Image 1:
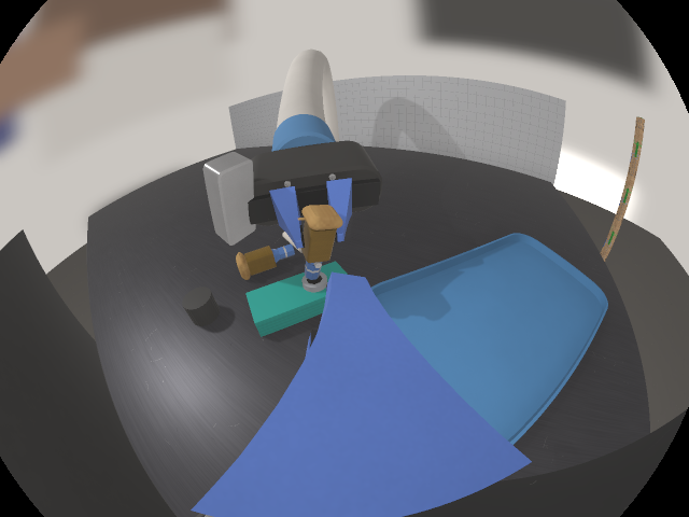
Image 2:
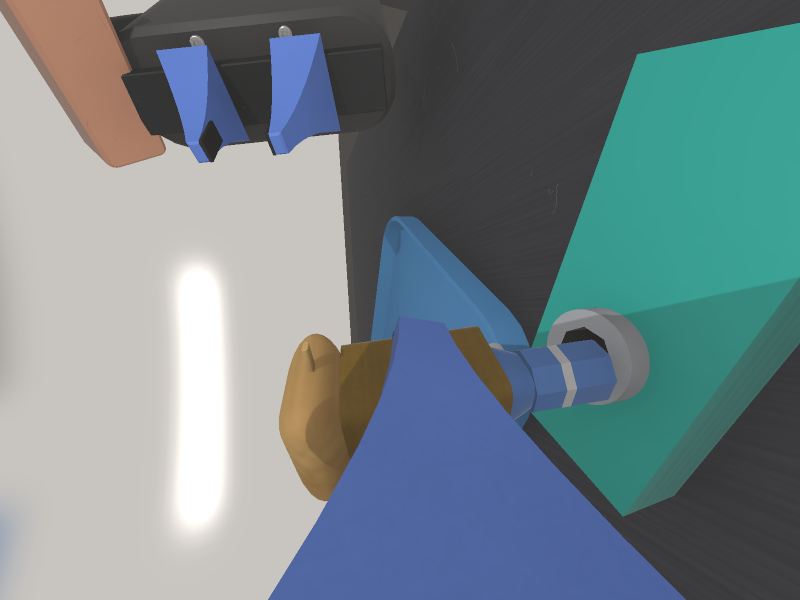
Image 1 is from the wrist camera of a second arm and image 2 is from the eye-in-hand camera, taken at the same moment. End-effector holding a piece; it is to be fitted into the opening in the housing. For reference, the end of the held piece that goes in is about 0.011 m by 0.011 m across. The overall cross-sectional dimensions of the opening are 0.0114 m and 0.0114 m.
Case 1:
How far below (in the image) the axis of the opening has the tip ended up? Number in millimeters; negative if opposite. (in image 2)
2.7

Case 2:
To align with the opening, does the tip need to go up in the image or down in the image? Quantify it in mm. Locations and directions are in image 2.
up, 2.7 mm

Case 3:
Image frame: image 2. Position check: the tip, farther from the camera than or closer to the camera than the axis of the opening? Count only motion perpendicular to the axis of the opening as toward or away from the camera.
closer

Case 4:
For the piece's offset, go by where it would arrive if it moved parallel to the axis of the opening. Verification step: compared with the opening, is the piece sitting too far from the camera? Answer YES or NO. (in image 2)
NO

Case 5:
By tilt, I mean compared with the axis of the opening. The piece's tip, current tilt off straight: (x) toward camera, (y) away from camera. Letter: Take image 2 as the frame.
x

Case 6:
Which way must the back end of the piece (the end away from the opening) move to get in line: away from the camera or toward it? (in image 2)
Toward it
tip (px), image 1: [311, 274]
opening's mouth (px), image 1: [314, 279]
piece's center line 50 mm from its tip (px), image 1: [321, 219]
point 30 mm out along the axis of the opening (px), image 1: [309, 245]
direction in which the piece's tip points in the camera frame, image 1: [-0.18, 0.75, 0.64]
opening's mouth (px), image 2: [583, 356]
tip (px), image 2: [594, 368]
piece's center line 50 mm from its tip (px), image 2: [334, 410]
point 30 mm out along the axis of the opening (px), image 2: [454, 376]
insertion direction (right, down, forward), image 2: [0.94, -0.06, 0.34]
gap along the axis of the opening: 1.6 mm
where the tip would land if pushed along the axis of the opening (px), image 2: [600, 367]
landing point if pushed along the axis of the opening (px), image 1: [312, 276]

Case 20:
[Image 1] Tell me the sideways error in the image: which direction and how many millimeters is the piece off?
Left, 1.5 mm

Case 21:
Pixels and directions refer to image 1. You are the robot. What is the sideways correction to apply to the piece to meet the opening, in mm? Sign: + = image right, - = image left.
+1.5 mm
